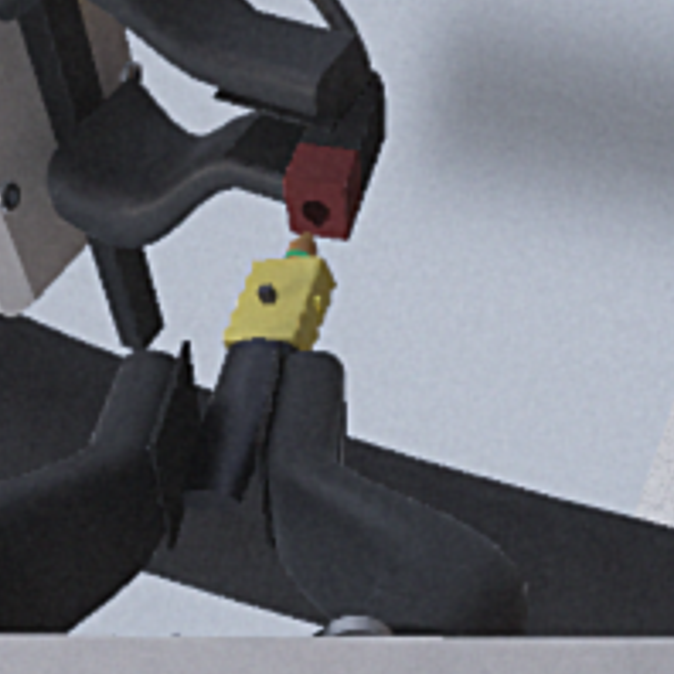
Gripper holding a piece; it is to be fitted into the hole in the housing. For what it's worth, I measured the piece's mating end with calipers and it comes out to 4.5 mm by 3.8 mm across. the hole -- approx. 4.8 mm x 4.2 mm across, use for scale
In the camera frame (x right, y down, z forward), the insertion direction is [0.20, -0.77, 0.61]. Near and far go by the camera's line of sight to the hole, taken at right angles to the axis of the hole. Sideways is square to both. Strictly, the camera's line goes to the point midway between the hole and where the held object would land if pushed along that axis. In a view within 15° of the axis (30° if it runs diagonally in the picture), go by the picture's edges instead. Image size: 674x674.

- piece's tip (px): (308, 236)
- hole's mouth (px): (316, 212)
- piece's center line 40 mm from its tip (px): (210, 497)
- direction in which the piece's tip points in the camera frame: [0.20, -0.78, 0.59]
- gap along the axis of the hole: 8 mm
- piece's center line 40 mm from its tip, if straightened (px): (208, 492)

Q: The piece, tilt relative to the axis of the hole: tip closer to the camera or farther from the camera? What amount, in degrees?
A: closer, 1 degree

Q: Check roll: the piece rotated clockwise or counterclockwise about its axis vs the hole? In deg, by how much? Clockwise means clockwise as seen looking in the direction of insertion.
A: Hard to tell from this view: somewhere between 10 degrees clockwise and 24 degrees counterclockwise. I'd look again from closer, or from another side.

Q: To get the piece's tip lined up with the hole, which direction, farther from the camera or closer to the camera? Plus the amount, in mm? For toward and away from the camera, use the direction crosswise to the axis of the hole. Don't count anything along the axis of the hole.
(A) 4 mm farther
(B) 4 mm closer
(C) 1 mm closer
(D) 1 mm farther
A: A

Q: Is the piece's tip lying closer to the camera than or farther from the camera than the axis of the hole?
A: closer

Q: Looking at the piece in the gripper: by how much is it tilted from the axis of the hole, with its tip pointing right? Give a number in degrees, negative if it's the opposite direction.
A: -1
